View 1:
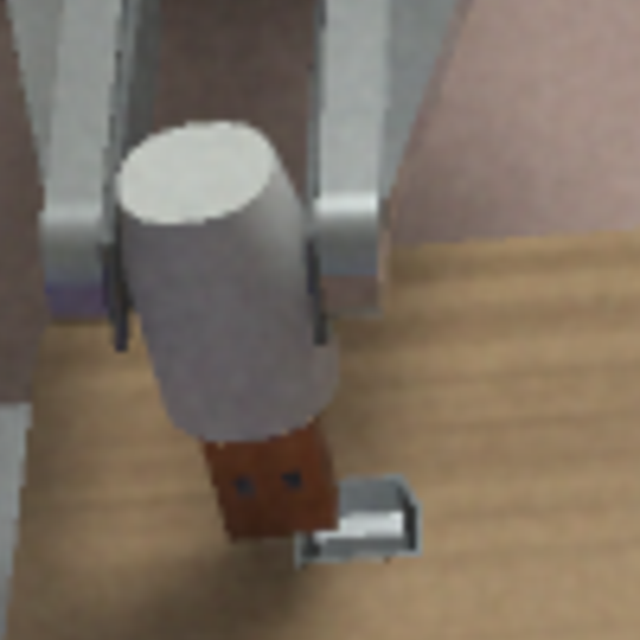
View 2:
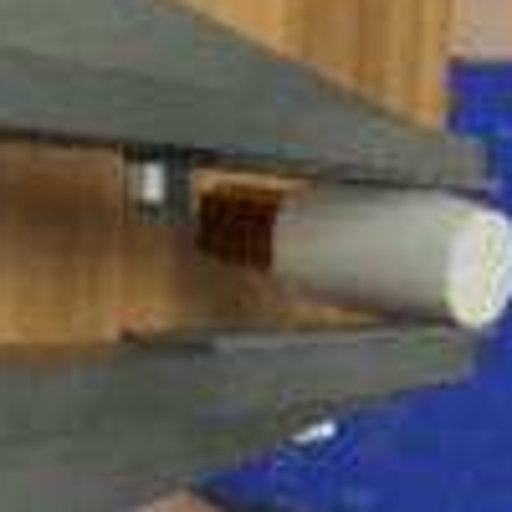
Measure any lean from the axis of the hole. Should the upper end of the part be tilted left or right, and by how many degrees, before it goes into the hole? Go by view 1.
Right, 4 degrees
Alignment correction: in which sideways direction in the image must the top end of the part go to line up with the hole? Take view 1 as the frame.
Right
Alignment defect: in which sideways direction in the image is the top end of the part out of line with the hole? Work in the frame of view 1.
Left
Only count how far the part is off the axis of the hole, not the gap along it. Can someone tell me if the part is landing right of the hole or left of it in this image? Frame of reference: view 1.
It's landing left of it.
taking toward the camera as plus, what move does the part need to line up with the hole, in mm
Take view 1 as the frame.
-3 mm
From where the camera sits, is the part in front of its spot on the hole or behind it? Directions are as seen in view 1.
in front
